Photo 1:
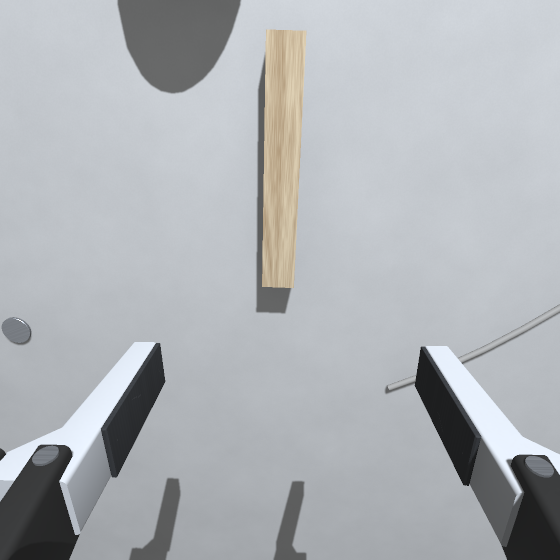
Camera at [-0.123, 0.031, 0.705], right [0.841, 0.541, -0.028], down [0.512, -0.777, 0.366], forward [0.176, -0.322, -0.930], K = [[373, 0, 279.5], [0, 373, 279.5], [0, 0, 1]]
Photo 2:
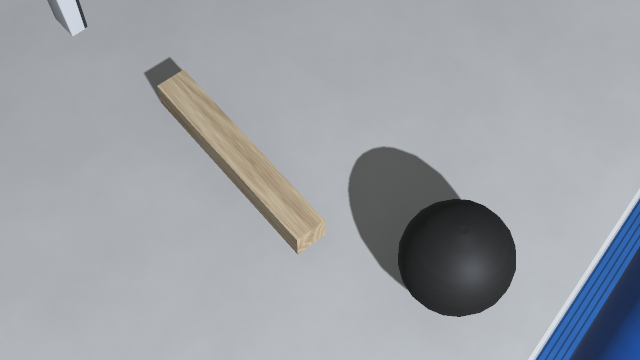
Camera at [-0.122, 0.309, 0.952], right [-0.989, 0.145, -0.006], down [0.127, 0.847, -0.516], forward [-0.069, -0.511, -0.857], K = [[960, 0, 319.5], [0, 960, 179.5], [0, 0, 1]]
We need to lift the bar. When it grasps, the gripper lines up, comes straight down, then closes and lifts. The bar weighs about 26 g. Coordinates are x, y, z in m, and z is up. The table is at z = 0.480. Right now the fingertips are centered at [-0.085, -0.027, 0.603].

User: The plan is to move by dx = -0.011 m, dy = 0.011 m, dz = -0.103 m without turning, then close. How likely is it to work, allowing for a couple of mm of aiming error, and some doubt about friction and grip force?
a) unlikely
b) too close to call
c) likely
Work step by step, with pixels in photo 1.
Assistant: Open fingertips: [211, 236] and [356, 237]
Their height above the table: 0.019 m
Way in: clear.
Between the pads: nothing. They close 0.002 m short of it.
Answer: a
